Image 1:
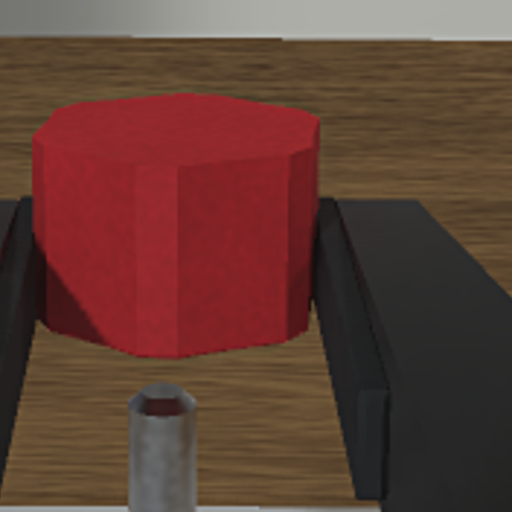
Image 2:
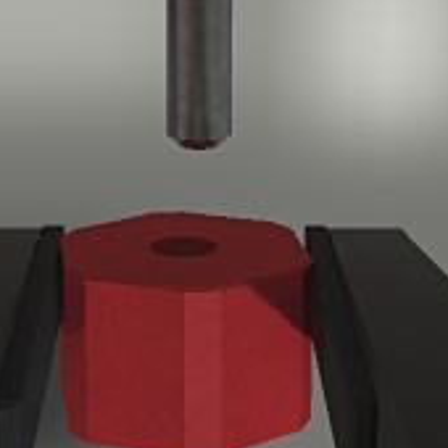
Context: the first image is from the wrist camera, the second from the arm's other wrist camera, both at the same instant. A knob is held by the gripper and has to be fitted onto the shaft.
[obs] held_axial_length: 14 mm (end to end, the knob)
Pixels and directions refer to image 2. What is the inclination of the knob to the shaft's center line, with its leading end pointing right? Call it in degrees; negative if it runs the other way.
0
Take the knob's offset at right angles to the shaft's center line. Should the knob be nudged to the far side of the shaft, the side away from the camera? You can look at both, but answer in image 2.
Yes
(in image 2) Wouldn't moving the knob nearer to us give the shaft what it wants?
No
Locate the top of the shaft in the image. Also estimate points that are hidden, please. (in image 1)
(162, 390)
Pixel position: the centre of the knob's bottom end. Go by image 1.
(178, 307)
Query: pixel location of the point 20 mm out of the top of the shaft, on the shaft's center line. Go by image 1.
(161, 142)
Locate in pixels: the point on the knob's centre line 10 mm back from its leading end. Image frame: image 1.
(178, 179)
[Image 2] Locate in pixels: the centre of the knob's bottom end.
(183, 246)
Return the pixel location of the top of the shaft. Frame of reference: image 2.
(198, 145)
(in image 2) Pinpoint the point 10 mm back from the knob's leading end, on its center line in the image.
(183, 361)
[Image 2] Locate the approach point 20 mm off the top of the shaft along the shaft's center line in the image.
(198, 372)
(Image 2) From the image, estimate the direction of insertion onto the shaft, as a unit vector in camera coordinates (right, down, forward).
[0.00, -0.96, -0.27]
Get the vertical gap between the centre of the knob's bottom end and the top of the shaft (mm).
7.9
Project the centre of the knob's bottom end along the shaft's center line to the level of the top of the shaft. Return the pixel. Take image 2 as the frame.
(183, 153)
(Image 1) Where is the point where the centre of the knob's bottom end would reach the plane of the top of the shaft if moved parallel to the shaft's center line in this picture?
(178, 405)
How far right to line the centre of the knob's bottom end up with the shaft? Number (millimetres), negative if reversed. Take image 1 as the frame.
-1.3
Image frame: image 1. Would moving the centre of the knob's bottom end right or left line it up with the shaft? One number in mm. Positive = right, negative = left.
-1.3
